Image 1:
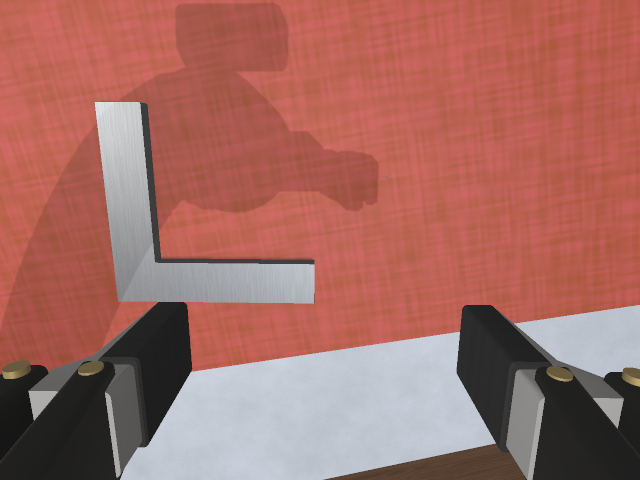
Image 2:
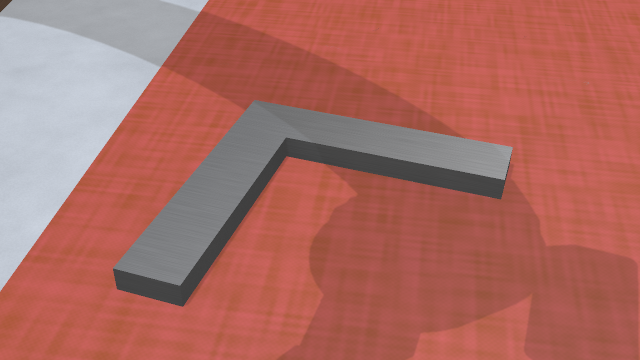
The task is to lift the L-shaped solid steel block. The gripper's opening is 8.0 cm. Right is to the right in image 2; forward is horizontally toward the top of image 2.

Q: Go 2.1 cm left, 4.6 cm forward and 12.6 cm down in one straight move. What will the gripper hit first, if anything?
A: Nothing
